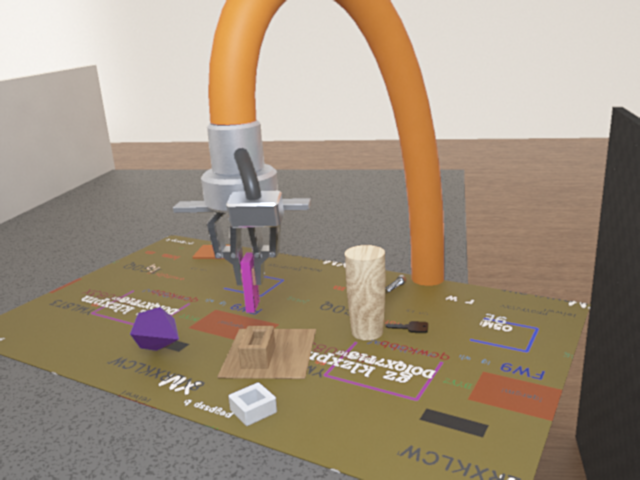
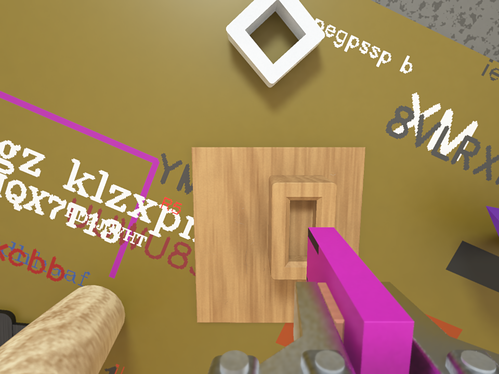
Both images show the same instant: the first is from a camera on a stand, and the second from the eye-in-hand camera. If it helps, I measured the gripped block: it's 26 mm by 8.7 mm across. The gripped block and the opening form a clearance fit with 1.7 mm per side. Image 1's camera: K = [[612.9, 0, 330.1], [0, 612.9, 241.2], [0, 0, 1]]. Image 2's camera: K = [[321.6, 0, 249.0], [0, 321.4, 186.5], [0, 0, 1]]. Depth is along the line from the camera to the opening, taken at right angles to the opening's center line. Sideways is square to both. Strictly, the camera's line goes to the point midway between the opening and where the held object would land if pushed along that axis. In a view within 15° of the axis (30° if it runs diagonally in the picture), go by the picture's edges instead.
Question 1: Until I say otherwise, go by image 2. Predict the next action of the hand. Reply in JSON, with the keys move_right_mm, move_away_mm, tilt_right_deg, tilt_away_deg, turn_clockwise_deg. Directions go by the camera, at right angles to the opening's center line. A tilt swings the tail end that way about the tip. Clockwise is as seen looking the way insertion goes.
{"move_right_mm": -0.3, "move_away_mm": 0.6, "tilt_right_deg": 0, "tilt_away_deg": 0, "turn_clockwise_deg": 0}

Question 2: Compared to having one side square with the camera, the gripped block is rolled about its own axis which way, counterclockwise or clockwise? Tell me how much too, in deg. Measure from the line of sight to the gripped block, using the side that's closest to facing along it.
28° clockwise

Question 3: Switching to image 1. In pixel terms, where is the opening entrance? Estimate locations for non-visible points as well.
[256, 336]

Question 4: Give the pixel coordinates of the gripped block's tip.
[253, 306]

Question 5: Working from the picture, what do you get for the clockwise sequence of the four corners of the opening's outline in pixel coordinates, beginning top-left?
[253, 329], [264, 329], [259, 343], [247, 343]

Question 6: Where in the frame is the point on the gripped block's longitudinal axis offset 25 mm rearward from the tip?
[250, 284]

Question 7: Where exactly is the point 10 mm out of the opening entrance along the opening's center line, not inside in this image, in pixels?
[255, 328]

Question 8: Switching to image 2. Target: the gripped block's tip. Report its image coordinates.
[319, 263]

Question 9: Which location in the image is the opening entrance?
[303, 232]

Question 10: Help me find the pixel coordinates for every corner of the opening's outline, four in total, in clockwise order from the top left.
[290, 201], [317, 201], [315, 263], [289, 263]

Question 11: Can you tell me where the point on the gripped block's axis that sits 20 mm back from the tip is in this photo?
[334, 291]

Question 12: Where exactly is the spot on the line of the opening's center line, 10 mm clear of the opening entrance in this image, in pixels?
[306, 240]

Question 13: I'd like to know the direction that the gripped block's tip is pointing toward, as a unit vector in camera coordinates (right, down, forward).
[0.00, -0.18, 0.98]

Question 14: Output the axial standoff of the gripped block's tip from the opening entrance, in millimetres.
35.1

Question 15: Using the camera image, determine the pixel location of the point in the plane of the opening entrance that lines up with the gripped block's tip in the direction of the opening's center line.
[303, 231]

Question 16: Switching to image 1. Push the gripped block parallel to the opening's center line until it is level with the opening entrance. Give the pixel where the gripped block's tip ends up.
[256, 337]
